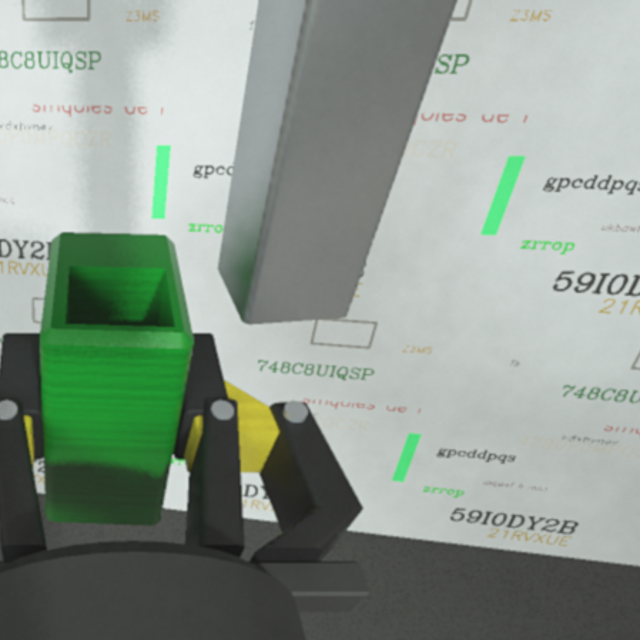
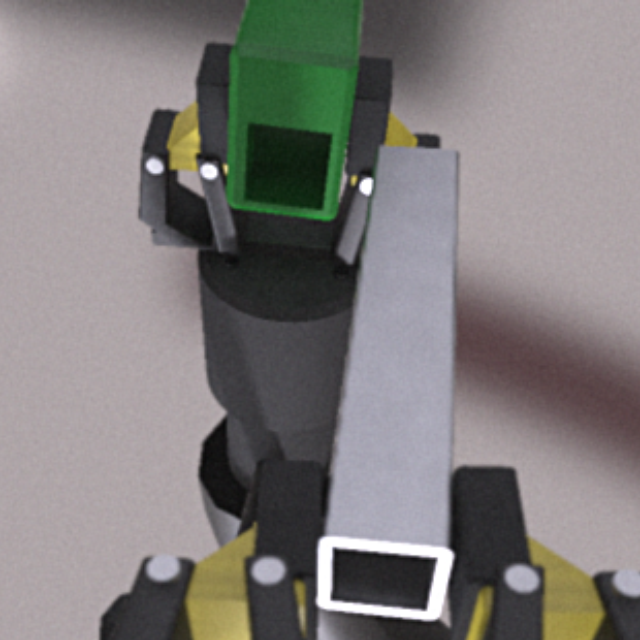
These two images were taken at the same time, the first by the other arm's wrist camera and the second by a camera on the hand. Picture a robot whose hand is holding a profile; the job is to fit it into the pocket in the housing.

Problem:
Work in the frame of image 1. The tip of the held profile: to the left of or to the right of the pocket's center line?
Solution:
Right

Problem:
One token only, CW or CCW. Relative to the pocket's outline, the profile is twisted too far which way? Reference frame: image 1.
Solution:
CCW

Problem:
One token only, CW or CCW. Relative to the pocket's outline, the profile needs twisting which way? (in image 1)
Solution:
CW

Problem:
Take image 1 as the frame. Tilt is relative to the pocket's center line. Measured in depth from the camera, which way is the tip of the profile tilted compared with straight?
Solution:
Away from the camera

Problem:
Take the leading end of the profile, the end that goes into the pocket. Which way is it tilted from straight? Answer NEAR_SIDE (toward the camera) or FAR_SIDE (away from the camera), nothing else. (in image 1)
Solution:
FAR_SIDE

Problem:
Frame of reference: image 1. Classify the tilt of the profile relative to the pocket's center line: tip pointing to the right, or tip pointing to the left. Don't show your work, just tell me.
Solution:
Right

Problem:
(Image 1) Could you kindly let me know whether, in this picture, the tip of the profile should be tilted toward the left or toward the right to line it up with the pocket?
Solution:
The tip should be tilted toward the left.
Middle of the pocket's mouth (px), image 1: (118, 294)
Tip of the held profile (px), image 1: (278, 289)
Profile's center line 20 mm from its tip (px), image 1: (301, 197)
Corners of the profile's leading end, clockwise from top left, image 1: (215, 265), (309, 258), (350, 317), (243, 325)
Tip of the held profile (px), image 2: (413, 186)
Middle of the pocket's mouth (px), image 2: (286, 168)
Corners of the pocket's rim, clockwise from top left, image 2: (247, 122), (333, 133), (323, 211), (243, 200)
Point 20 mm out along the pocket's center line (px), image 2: (279, 212)
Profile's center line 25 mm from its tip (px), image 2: (409, 246)
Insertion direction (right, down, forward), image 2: [0.08, -0.76, 0.65]
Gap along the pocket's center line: 1.8 mm
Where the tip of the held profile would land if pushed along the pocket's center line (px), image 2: (413, 182)
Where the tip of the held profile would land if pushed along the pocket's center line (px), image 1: (276, 297)

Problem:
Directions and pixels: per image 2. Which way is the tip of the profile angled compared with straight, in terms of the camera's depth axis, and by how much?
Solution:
Toward the camera, 2°

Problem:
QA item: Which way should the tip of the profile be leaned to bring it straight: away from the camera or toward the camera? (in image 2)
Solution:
The tip should be leaned 2° away from the camera.
